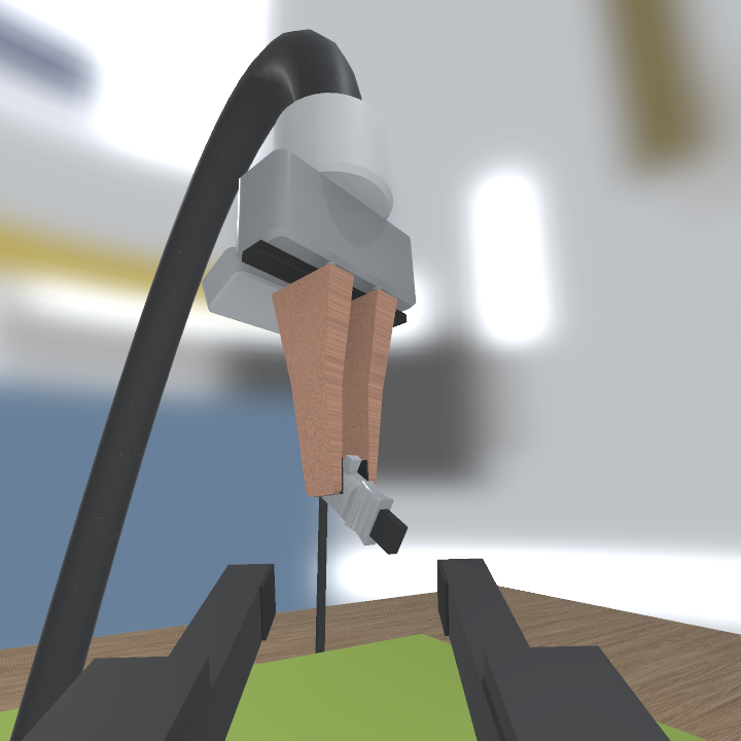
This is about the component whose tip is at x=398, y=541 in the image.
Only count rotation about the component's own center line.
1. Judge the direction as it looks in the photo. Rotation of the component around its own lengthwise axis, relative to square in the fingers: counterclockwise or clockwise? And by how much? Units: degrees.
counterclockwise, 5°
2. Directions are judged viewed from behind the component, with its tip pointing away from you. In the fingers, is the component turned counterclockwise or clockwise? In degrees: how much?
clockwise, 5°
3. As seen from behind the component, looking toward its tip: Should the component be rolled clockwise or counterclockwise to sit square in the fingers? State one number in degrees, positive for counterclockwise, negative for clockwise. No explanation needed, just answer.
5
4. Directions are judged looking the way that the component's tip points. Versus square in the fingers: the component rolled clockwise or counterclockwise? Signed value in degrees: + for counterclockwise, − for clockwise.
-5
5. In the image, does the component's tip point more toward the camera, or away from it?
toward
